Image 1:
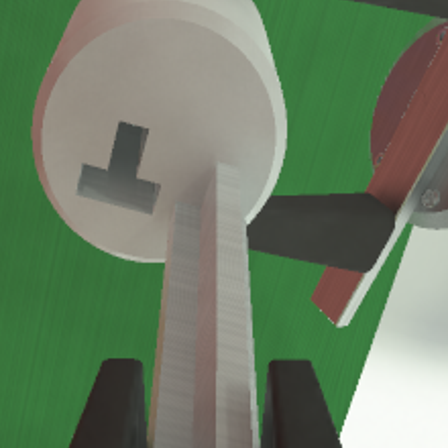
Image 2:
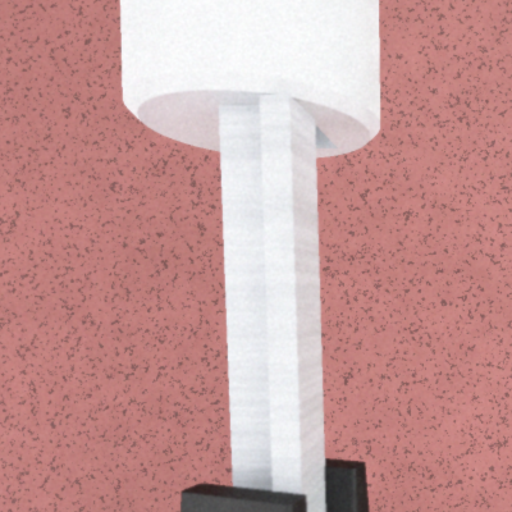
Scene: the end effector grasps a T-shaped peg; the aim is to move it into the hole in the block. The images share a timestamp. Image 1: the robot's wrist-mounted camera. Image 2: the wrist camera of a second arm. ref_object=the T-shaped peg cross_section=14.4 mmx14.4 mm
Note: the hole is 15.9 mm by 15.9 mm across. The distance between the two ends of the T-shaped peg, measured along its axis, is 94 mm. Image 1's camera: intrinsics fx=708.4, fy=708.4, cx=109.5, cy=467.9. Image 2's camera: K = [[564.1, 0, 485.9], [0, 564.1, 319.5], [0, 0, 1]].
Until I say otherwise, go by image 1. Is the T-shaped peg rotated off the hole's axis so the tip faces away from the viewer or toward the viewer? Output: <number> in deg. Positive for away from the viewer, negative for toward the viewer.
0
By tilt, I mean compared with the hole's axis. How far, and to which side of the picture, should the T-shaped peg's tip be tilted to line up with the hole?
2° to the left
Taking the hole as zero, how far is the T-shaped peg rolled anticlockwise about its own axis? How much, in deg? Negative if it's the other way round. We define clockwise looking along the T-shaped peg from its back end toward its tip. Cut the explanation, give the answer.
0
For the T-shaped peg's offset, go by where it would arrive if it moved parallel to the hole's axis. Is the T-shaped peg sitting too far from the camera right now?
Yes
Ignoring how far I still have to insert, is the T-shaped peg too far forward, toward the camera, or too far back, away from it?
It's too far back.
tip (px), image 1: (215, 200)
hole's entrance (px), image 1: (123, 166)
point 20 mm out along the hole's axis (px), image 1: (116, 213)
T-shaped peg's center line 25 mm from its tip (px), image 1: (214, 264)
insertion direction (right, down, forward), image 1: [0.08, -0.71, 0.70]
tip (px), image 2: (263, 109)
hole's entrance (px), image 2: (291, 138)
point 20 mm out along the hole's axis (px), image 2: (293, 230)
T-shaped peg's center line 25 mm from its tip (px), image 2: (268, 246)
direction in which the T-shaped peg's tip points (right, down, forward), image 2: [-0.01, -1.00, -0.05]
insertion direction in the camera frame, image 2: [-0.01, -1.00, -0.02]
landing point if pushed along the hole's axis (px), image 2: (263, 107)
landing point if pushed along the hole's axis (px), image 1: (214, 199)
